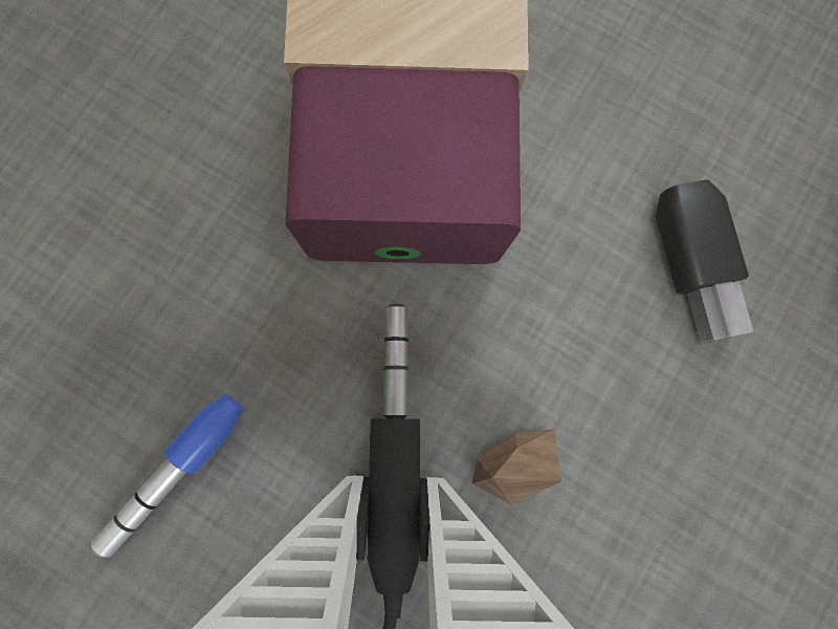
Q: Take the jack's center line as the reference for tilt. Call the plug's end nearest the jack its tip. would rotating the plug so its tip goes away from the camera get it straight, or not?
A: no
